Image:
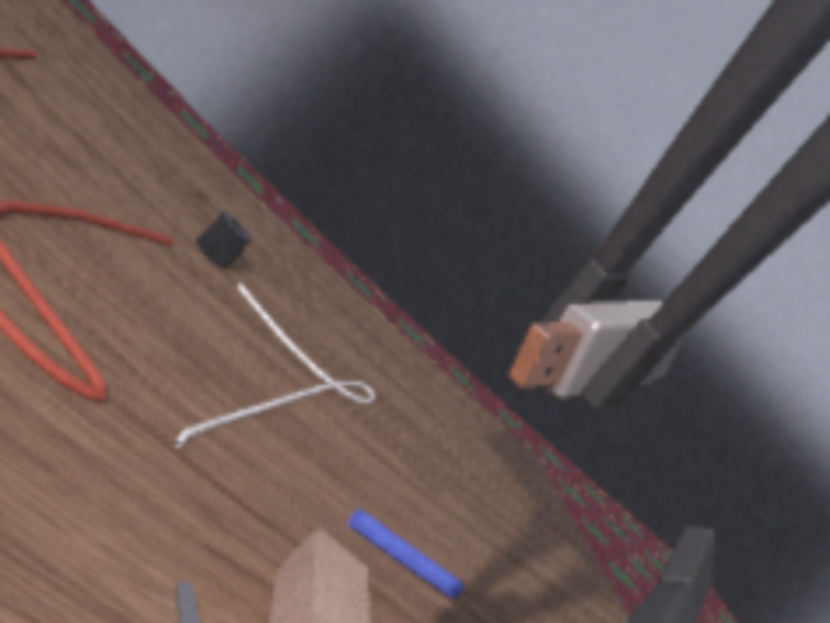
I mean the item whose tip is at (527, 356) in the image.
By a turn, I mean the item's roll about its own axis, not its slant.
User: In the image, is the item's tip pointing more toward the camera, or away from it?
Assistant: toward
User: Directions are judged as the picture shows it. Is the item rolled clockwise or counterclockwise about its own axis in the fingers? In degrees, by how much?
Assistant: 13° counterclockwise
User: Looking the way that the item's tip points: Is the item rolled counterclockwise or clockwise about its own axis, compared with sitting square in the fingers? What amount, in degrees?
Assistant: 13° clockwise
